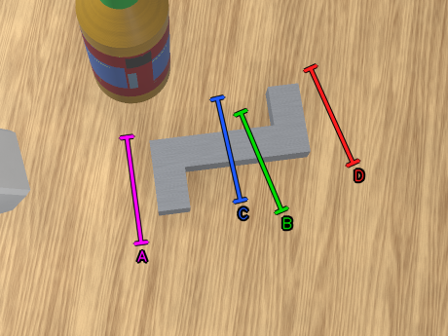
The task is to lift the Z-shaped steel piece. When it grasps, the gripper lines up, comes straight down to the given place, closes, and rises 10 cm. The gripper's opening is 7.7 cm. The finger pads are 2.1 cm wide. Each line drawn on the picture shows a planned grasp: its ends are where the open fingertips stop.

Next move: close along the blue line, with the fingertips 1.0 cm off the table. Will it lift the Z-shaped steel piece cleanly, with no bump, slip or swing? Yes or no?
Yes
